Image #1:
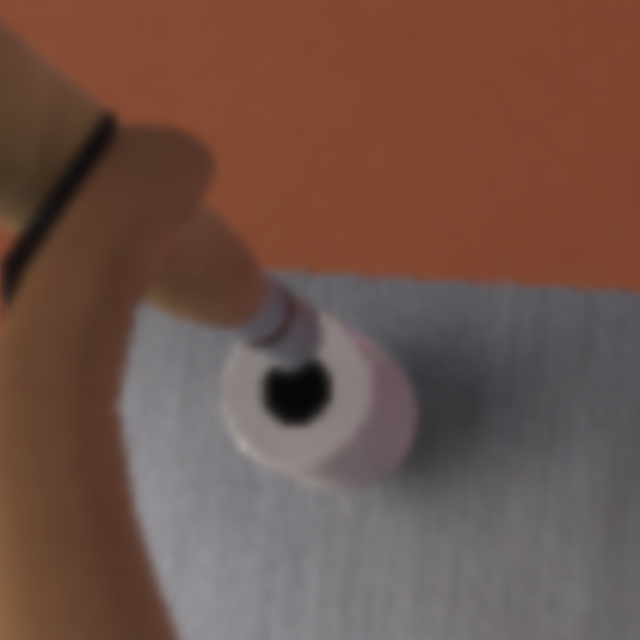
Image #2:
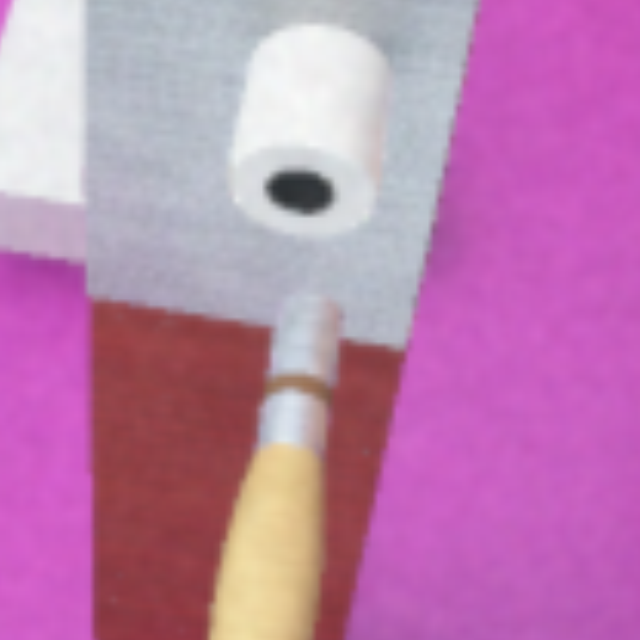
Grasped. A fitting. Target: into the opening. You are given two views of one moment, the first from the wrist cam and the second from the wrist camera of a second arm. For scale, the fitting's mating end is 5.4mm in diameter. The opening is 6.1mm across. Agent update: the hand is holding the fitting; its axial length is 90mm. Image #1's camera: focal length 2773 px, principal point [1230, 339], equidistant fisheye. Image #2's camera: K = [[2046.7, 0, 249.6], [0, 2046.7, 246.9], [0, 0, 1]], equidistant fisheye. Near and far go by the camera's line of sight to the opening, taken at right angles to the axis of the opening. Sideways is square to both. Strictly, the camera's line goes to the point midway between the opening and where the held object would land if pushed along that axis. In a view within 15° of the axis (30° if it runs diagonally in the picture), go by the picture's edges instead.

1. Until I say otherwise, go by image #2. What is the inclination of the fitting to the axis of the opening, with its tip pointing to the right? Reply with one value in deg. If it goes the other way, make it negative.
-1
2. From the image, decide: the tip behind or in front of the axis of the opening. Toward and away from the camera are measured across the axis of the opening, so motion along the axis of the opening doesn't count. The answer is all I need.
Behind
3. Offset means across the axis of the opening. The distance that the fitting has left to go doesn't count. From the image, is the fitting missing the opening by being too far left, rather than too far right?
No
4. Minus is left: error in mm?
3 mm
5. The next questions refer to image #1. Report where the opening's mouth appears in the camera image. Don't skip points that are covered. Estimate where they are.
[296, 389]
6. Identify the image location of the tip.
[292, 335]
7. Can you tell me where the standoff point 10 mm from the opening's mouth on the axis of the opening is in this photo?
[258, 367]
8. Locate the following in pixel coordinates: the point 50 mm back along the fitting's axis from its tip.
[46, 160]
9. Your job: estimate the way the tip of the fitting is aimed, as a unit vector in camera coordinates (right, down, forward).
[-0.03, 0.21, 0.98]
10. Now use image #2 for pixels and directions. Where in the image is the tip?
[311, 310]
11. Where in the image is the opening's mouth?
[300, 191]
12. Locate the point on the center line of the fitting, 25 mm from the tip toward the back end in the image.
[270, 574]
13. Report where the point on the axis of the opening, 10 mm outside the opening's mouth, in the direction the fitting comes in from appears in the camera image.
[283, 285]
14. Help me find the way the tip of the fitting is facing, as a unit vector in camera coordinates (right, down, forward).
[0.14, -0.78, 0.60]
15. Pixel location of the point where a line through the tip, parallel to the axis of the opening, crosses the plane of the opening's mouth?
[328, 214]
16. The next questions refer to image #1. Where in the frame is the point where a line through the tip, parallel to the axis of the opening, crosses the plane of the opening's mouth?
[330, 359]
